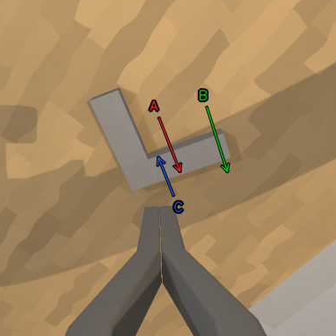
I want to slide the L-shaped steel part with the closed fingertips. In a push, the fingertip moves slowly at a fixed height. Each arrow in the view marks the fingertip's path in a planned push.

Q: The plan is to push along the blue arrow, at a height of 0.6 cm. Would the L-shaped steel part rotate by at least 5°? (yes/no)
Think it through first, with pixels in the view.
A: The push goes from (173, 195) to (158, 157).
In the view, it goes mostly up.
The center of mass is at (153, 147).
The push's line passes through the center of mass.
Pushing up, through the center of mass, slides it with almost no turn.
Answer: no
